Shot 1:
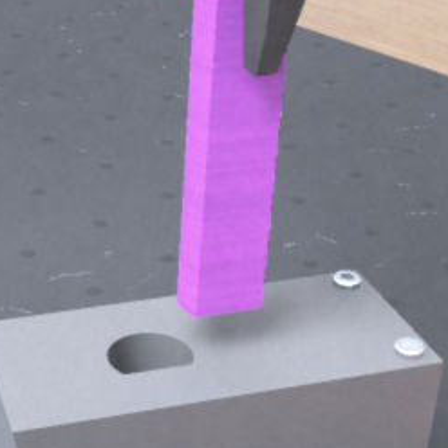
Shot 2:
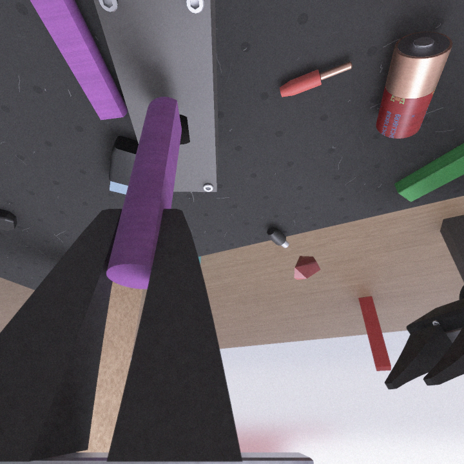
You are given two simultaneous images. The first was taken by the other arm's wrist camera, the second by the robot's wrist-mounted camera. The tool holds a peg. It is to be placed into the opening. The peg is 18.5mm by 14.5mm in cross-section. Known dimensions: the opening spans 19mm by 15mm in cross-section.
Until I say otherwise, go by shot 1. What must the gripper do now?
Move the peg 14.3 mm left and 7.3 mm to the near side. Then guide it straight in.
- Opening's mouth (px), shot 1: [150, 355]
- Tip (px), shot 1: [219, 300]
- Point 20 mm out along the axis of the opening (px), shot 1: [154, 276]
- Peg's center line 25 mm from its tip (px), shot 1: [227, 197]
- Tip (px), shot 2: [168, 115]
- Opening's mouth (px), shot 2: [178, 129]
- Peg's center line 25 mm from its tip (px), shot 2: [161, 153]
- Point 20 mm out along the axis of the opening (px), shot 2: [174, 156]
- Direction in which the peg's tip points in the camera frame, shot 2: [0.00, -0.84, 0.54]
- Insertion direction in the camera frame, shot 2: [0.00, -0.84, 0.54]
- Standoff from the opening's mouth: 10.8 mm
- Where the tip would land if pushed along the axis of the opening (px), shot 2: [170, 101]
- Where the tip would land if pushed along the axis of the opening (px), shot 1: [216, 342]
